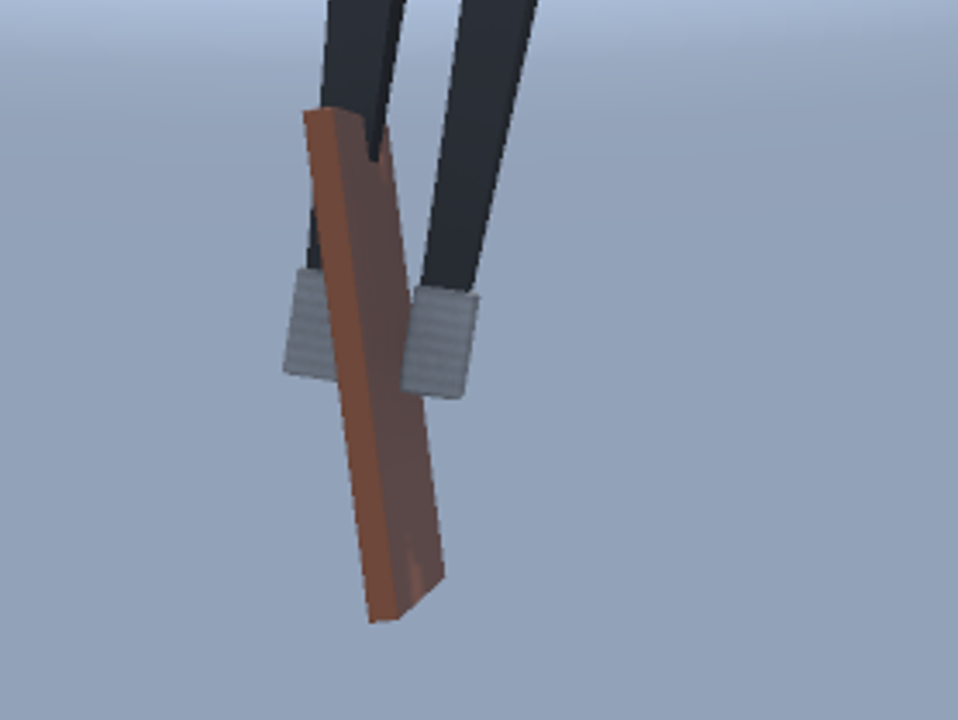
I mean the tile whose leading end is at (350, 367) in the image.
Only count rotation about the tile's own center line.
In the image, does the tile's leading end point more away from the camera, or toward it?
Toward

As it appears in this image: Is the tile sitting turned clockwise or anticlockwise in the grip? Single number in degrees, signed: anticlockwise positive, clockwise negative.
16

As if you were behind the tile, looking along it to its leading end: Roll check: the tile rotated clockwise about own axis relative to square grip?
Yes

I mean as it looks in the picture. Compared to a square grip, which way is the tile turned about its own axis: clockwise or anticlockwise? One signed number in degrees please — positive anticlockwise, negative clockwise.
16

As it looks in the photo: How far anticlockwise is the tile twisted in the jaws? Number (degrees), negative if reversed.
16
